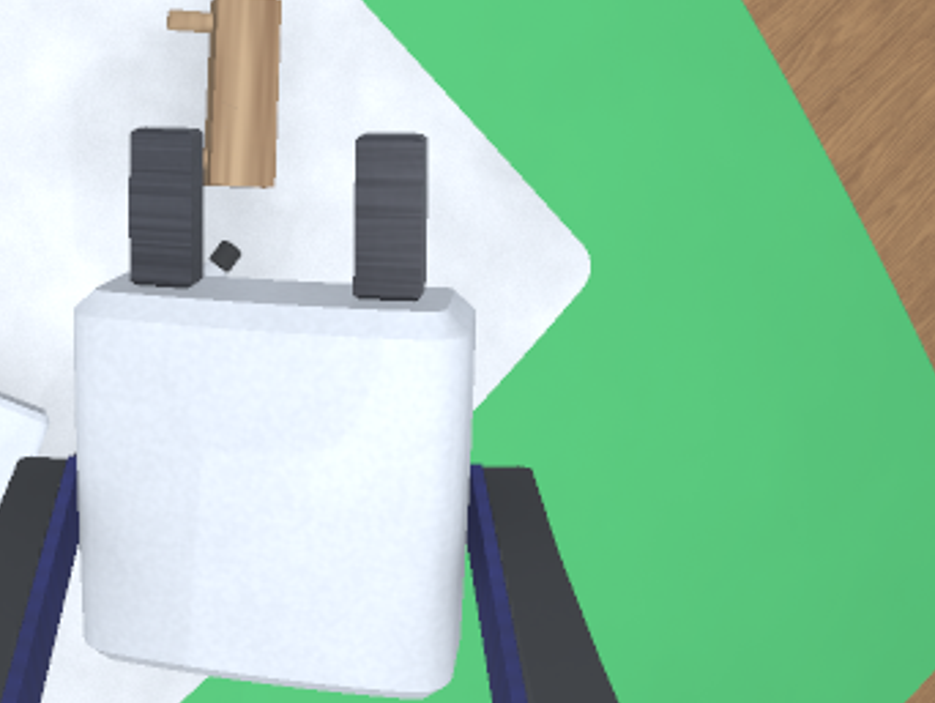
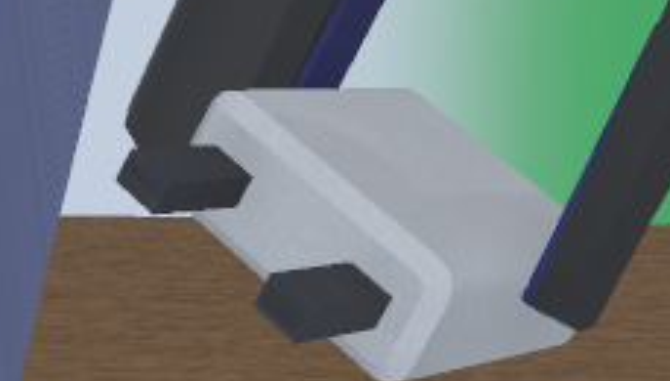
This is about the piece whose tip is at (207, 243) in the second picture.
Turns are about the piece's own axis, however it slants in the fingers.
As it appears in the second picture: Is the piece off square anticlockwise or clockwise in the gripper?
clockwise
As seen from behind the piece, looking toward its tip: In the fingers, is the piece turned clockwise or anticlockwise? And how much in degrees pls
anticlockwise, 13°
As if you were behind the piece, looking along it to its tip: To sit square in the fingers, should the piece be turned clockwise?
yes
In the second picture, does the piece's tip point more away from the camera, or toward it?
toward
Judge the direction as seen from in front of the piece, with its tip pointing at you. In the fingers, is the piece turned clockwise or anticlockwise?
clockwise
